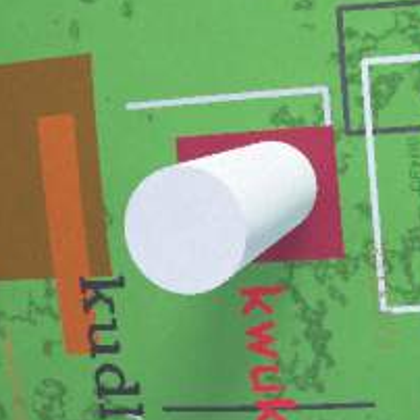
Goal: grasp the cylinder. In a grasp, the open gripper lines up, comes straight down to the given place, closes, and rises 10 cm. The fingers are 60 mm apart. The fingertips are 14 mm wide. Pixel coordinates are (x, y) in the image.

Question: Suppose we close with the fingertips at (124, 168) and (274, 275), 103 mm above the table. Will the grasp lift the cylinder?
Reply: Yes
